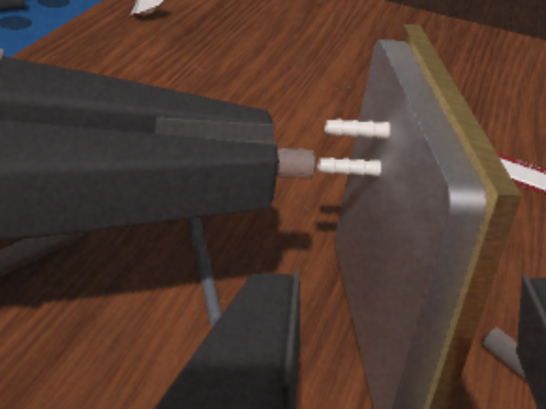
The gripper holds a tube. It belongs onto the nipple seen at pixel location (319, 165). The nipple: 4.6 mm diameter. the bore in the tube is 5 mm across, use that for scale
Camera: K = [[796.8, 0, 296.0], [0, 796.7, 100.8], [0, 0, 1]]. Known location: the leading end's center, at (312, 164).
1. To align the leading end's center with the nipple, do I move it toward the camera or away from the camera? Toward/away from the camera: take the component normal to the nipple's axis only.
away

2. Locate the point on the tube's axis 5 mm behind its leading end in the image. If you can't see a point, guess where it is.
(292, 163)

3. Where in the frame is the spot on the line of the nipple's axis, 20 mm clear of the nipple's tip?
(246, 161)

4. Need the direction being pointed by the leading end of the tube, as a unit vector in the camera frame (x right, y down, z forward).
[0.98, 0.07, 0.17]

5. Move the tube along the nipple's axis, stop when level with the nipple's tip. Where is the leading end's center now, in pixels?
(334, 165)

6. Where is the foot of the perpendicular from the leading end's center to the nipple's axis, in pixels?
(298, 164)

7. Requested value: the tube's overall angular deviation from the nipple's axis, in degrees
0
